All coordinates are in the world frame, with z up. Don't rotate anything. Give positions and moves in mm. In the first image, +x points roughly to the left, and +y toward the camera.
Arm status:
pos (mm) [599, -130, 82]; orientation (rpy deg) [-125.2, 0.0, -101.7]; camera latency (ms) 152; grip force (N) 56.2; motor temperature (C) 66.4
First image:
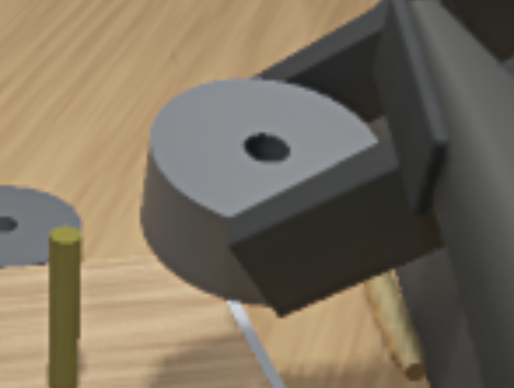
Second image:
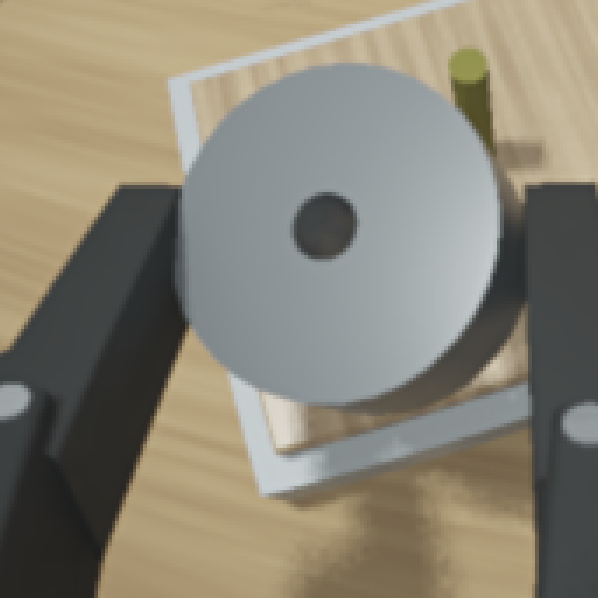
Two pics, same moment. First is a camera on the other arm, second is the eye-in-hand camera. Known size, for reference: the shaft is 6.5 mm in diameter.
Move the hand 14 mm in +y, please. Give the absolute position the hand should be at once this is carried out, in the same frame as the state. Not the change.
[599, -116, 82]
